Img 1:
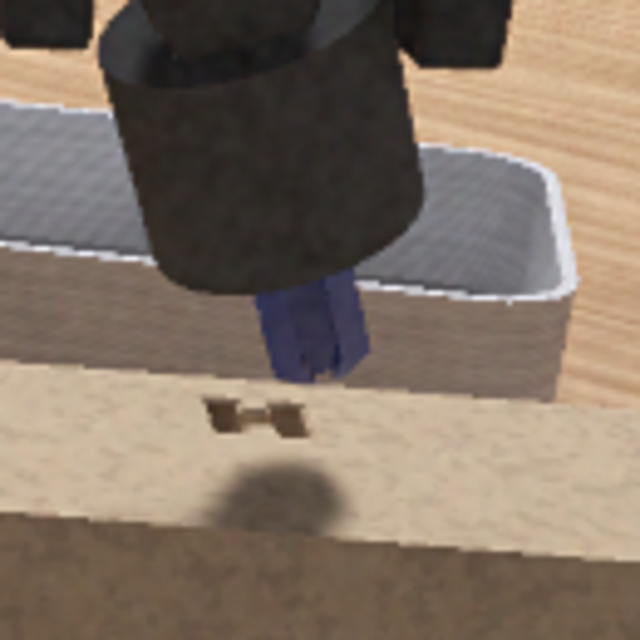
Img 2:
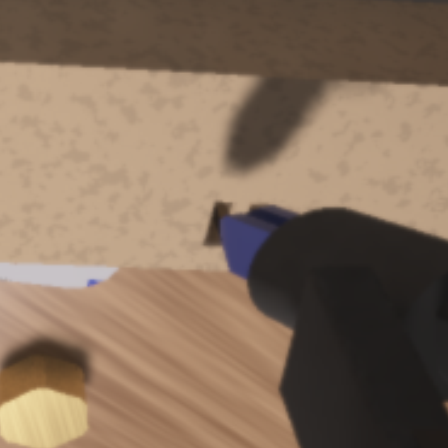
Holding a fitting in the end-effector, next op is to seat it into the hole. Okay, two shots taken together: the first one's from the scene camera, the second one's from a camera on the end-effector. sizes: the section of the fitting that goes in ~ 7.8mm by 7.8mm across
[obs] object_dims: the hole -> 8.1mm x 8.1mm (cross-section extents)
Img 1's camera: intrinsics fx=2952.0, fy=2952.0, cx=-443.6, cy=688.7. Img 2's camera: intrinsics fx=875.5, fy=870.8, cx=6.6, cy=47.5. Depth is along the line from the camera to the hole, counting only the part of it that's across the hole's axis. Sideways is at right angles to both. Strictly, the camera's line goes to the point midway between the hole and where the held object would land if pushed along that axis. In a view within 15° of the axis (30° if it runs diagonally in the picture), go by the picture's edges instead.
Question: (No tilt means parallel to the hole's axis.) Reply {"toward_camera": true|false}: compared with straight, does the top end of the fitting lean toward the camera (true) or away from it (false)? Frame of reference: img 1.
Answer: {"toward_camera": true}

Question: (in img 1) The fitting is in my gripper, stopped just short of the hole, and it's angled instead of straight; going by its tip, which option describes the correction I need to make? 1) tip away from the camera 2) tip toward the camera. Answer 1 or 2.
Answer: 2

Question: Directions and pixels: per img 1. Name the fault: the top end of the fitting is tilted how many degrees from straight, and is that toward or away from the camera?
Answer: 31 degrees toward the camera

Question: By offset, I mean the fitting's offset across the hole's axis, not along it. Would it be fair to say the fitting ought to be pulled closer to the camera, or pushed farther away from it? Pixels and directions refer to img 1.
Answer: pushed

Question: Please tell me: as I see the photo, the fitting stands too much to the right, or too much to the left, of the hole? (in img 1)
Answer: Too much to the right

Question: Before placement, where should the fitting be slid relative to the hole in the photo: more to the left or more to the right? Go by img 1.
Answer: It should be slid more to the left.

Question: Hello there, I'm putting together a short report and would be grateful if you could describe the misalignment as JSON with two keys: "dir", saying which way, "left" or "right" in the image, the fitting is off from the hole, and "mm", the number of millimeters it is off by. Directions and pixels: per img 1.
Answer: {"dir": "right", "mm": 4.5}

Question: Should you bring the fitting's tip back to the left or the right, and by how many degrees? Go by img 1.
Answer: The left, 15°
